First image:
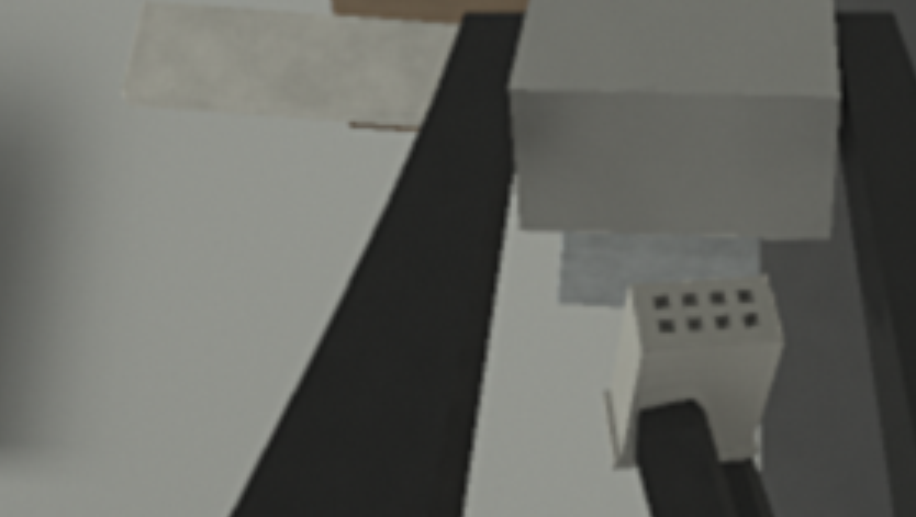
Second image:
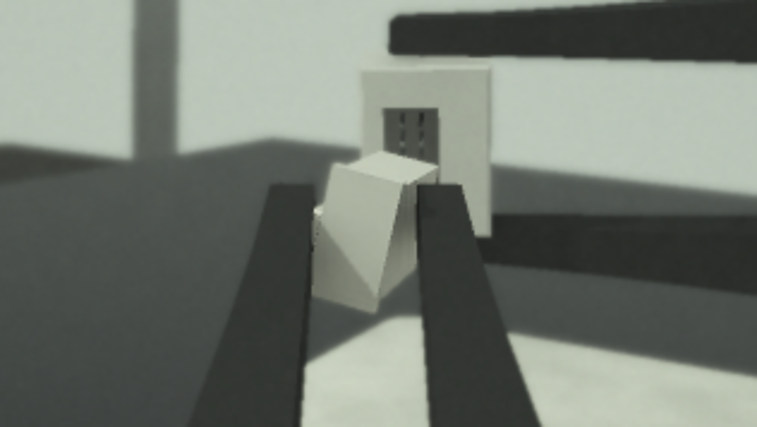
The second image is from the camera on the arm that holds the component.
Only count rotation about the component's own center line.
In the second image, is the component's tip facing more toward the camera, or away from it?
away
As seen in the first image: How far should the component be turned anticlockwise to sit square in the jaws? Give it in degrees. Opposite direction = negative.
-12.6
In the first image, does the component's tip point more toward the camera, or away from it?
toward
